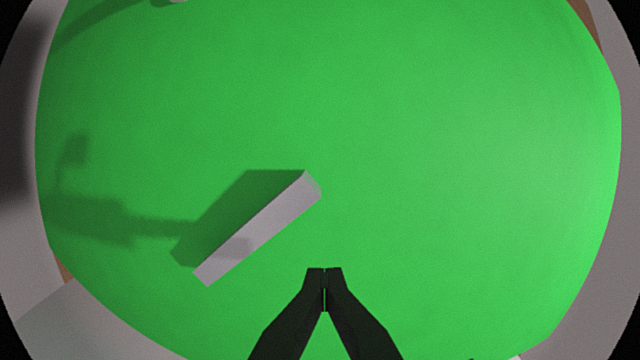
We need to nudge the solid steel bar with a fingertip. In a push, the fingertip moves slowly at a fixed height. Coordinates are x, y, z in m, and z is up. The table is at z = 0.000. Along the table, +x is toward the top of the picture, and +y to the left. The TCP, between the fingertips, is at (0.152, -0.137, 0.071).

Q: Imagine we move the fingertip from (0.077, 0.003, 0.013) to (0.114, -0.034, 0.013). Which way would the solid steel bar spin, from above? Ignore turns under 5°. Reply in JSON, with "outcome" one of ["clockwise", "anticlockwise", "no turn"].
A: {"outcome": "no turn"}
